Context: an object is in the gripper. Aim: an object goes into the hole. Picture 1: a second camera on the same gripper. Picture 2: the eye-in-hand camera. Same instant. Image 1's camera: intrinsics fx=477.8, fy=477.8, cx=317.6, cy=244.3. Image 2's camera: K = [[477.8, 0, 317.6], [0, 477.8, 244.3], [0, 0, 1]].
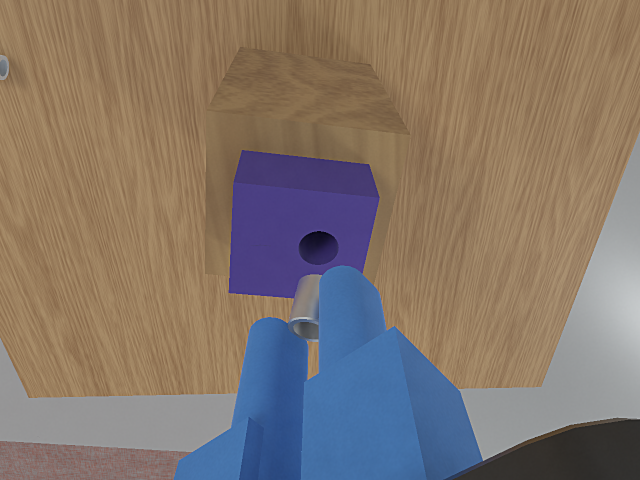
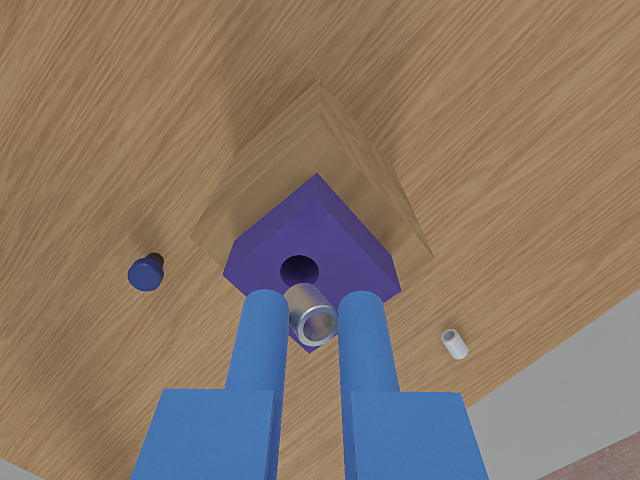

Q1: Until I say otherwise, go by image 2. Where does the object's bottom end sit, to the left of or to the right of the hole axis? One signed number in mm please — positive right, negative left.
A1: 1.2
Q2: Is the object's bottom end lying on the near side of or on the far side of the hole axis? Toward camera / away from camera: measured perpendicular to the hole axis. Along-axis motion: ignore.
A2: Near side
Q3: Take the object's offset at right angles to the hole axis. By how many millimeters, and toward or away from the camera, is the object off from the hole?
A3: 0.9 mm toward the camera.
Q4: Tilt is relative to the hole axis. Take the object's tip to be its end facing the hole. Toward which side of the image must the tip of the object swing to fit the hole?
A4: Right
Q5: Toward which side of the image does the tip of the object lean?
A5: Left
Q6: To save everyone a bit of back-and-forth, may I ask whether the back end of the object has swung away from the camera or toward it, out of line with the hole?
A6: Toward
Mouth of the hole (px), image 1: (318, 248)
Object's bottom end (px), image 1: (319, 287)
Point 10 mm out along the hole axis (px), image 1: (319, 265)
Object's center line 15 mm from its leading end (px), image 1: (309, 329)
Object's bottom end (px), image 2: (301, 302)
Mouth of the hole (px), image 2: (299, 272)
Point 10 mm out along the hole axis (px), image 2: (298, 287)
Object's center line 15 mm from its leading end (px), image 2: (318, 326)
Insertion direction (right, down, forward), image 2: [0.00, -0.46, 0.89]
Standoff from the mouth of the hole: 19.9 mm
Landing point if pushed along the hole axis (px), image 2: (303, 270)
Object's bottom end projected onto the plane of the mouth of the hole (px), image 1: (317, 251)
